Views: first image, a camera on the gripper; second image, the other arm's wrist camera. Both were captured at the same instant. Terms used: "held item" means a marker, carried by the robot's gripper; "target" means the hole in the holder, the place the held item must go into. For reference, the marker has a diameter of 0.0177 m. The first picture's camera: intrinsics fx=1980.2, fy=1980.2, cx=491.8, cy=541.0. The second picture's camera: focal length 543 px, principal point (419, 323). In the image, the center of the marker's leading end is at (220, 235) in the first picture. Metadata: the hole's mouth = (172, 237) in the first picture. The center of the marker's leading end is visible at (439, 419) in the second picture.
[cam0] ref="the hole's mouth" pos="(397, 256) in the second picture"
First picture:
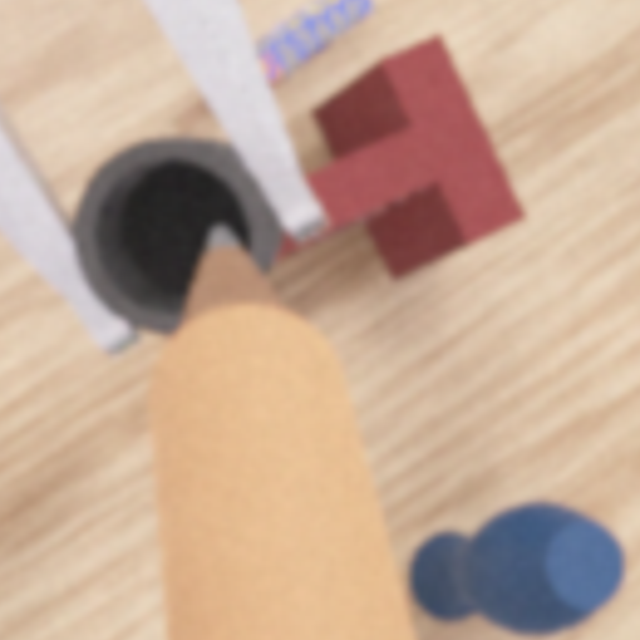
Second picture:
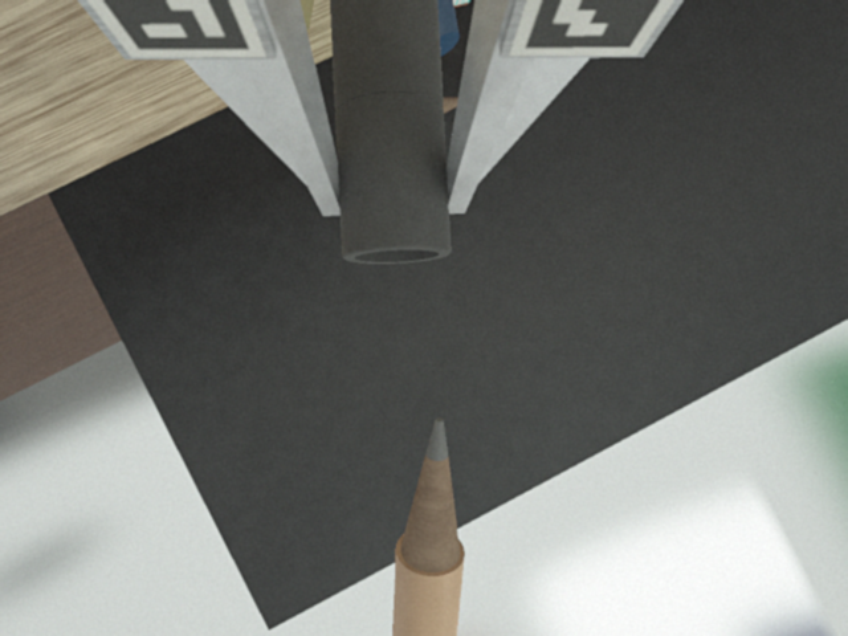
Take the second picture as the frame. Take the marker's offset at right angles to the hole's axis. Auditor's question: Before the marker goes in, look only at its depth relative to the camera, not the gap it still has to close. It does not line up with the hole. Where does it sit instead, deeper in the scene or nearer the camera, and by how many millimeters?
Deeper in the scene, 3 mm
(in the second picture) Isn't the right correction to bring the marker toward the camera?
Yes
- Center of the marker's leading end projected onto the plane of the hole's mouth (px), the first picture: (238, 221)
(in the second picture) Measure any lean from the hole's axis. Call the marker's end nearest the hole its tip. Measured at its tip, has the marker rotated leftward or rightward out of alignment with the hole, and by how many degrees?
Rightward, 6°
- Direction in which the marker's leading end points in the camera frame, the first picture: [-0.18, -0.51, 0.84]
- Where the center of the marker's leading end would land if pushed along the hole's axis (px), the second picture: (430, 256)
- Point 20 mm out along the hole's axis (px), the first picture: (158, 245)
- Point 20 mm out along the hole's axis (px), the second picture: (401, 343)
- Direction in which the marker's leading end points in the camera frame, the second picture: [0.05, -0.94, -0.33]
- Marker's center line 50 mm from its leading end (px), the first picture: (258, 461)
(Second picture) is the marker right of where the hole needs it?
yes
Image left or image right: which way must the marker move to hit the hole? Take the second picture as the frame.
Image left
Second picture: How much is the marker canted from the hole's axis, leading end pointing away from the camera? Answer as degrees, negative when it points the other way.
-20
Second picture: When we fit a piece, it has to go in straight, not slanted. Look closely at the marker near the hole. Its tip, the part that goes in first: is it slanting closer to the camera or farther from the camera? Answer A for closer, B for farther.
A
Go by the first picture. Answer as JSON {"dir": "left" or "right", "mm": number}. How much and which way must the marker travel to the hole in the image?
{"dir": "left", "mm": 8}
